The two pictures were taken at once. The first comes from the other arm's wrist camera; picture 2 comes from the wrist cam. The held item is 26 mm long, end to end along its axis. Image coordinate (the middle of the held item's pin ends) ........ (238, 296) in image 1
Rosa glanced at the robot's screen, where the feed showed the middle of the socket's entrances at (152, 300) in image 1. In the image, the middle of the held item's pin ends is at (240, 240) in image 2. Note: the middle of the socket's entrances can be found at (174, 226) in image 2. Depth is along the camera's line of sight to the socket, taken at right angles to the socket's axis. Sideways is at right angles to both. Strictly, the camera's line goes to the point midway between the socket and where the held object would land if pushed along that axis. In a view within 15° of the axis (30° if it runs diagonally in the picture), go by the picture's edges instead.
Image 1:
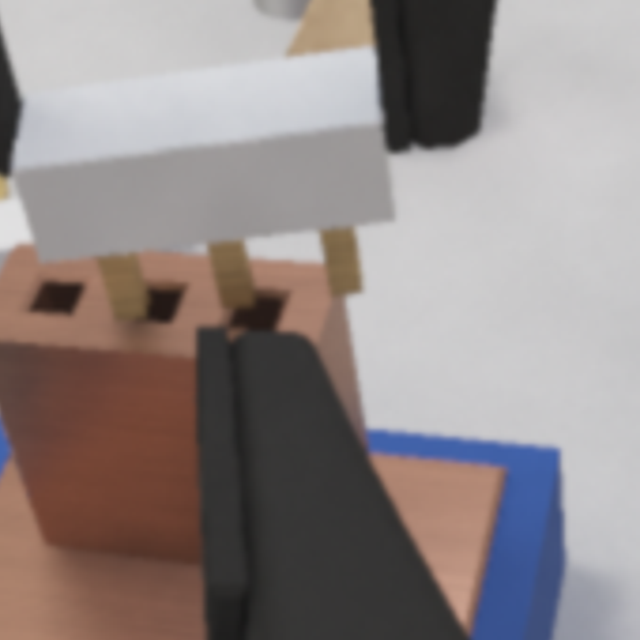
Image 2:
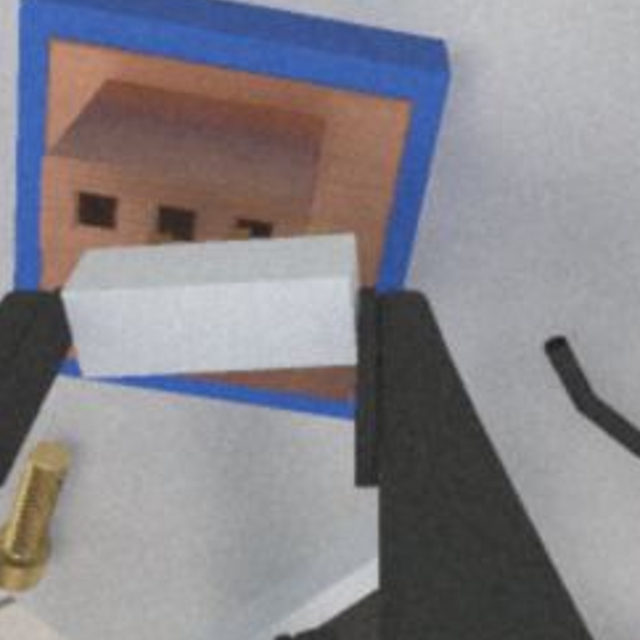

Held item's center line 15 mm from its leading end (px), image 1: (214, 192)
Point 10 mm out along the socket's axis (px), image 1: (135, 234)
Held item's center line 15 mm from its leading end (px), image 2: (225, 287)
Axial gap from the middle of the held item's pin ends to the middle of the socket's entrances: 1.4 mm
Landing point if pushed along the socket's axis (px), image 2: (241, 235)
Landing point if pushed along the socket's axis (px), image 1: (239, 305)
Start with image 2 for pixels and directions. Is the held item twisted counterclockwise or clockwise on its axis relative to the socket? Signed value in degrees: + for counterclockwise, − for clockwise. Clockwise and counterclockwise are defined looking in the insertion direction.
15
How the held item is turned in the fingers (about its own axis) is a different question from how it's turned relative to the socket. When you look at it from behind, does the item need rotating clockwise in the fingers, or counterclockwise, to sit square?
clockwise
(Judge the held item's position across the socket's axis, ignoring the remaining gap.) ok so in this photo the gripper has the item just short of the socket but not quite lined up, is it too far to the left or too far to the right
too far to the right
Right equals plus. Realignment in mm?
-9.9 mm
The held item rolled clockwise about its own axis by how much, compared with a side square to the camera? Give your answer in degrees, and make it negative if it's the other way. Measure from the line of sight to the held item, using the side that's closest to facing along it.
-23
